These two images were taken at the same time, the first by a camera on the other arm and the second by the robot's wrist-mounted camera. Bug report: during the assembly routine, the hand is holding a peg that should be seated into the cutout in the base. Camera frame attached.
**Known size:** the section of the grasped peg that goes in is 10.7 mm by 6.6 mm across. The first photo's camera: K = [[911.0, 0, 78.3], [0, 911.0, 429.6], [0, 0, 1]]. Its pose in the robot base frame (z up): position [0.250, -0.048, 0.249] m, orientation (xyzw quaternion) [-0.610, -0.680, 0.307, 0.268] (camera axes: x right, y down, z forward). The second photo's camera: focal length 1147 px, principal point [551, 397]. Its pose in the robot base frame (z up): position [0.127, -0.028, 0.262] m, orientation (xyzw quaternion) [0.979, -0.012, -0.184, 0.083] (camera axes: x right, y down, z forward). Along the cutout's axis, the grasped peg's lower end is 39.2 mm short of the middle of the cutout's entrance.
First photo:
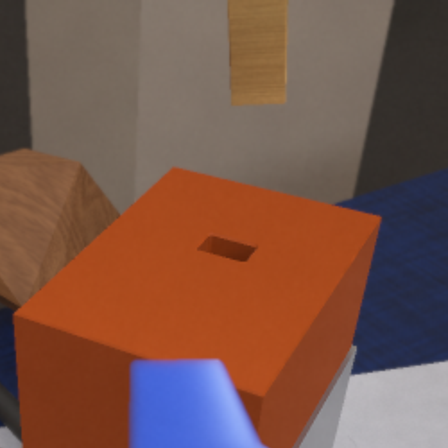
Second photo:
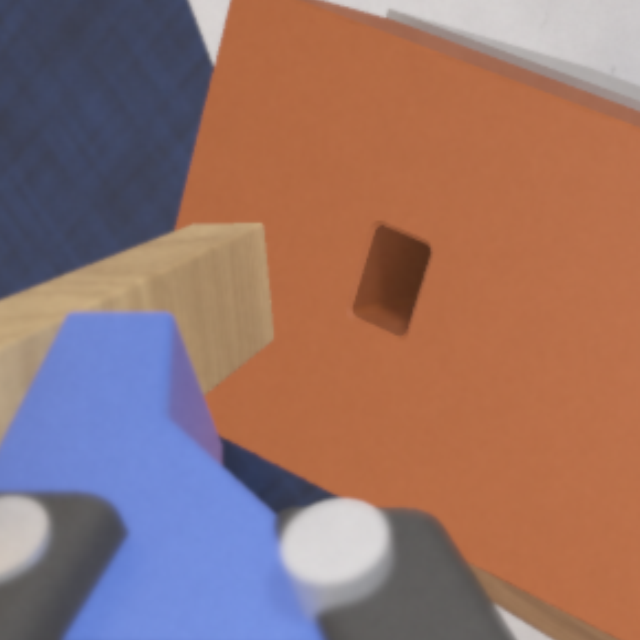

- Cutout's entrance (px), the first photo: [226, 246]
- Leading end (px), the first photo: [258, 93]
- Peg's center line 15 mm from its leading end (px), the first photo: [258, 27]
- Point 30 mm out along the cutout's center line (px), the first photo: [240, 124]
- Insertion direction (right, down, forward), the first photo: [0.01, 0.74, 0.67]
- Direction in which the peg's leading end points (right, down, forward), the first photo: [0.17, 0.53, 0.83]
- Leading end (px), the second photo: [233, 283]
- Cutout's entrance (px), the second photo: [388, 281]
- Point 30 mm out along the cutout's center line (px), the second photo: [241, 304]
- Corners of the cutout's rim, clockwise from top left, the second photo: [375, 222], [430, 246], [402, 339], [348, 314]
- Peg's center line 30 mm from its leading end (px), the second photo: [78, 373]
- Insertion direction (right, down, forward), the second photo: [0.36, -0.17, 0.92]
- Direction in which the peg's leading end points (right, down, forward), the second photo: [0.07, -0.29, 0.95]
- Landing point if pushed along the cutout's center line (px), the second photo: [431, 258]
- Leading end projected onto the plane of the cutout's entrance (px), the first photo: [238, 260]

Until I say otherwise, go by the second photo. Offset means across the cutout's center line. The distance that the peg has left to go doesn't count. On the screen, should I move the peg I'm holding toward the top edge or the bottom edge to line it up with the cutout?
bottom

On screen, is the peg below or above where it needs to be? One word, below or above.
above

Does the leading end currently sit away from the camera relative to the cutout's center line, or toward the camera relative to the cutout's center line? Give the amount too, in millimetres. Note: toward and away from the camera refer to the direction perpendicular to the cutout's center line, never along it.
Toward, 6.3 mm

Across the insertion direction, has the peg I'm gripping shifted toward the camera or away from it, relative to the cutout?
It has shifted toward the camera.

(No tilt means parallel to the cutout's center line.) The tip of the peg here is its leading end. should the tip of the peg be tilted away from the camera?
no

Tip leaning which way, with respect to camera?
Away from the camera.

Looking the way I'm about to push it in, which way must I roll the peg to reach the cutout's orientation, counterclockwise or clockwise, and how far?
Clockwise, 20°.

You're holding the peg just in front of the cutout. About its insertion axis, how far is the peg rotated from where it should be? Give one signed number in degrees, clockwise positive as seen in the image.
-20°

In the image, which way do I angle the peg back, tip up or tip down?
Tip down

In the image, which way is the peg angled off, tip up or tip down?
Tip up
